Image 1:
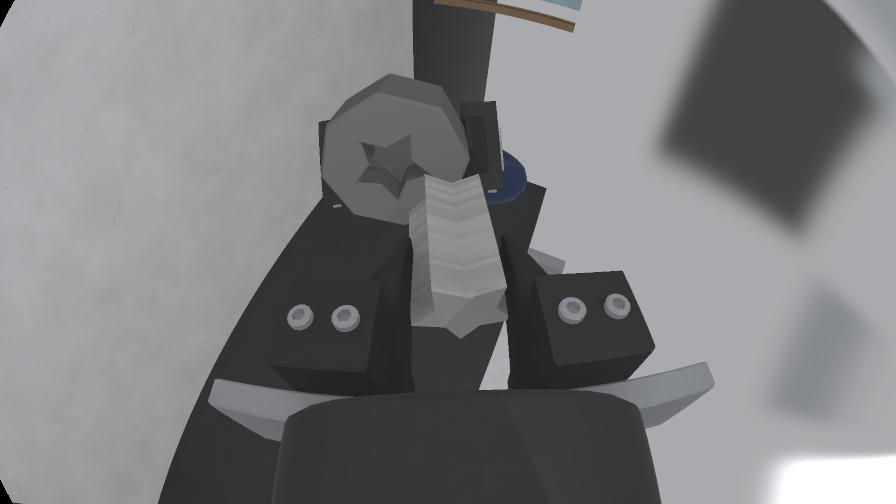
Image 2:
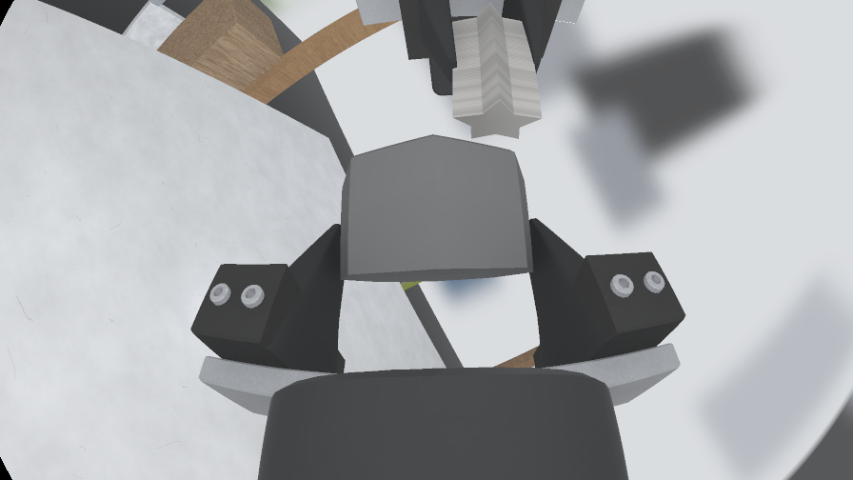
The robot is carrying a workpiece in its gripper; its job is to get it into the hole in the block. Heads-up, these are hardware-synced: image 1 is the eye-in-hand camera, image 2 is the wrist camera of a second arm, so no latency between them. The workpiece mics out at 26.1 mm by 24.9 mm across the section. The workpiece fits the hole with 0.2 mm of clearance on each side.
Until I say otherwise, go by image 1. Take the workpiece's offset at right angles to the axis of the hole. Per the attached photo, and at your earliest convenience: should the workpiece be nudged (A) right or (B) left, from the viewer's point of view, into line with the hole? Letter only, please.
B
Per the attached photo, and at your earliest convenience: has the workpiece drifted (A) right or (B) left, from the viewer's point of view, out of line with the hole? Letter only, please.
A
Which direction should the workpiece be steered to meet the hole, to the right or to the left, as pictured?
It should be steered to the left.
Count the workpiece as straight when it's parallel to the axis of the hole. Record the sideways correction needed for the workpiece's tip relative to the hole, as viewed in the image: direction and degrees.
Right, 4°
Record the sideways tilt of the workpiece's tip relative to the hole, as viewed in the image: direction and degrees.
Left, 4°
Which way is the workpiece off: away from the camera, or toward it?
away
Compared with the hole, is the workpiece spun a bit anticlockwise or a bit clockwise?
clockwise
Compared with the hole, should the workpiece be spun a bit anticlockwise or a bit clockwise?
anticlockwise
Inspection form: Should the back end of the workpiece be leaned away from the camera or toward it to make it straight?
The back end should be leaned 4° toward the camera.
